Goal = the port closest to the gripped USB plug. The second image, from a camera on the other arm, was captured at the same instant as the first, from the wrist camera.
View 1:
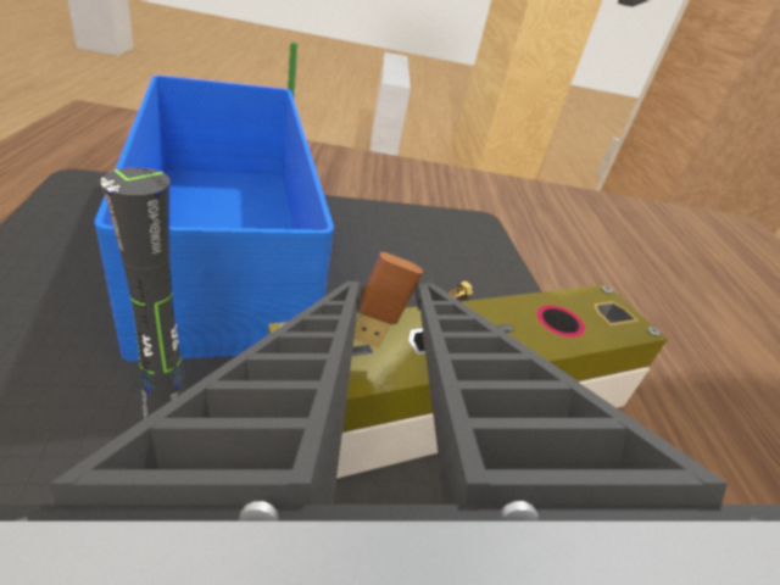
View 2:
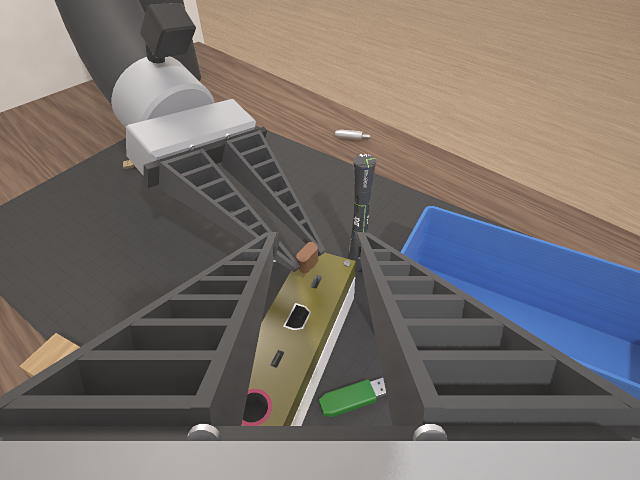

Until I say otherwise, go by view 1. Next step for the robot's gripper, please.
Tilt the gripped USB plug's tail end 13° left and 14° closer to the camera, pivoting on its leading end. Turn it 21° counterclockwise, as seen from its tail end. Shift the gripped USB plug 2 mm left and 5 mm farther from the camera. Then slide it straight in.
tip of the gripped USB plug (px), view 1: (364, 340)
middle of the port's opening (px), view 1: (356, 350)
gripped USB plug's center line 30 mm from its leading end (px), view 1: (395, 274)
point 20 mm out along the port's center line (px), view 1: (364, 313)
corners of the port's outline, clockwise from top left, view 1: (340, 348), (369, 344), (373, 352), (344, 357)
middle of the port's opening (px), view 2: (316, 281)
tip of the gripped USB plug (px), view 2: (309, 270)
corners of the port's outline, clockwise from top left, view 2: (316, 275), (322, 276), (316, 288), (310, 286)
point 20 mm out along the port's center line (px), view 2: (315, 265)
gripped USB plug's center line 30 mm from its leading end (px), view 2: (307, 254)
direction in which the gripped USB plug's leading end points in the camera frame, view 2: [0.03, 0.44, 0.90]
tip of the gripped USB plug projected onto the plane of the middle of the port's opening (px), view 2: (309, 279)
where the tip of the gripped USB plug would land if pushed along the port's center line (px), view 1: (360, 360)
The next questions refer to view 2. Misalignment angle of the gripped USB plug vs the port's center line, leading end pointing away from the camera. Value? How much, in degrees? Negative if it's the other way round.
19
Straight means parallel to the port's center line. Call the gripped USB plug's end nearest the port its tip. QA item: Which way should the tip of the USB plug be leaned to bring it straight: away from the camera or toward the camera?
The tip should be leaned 19° toward the camera.
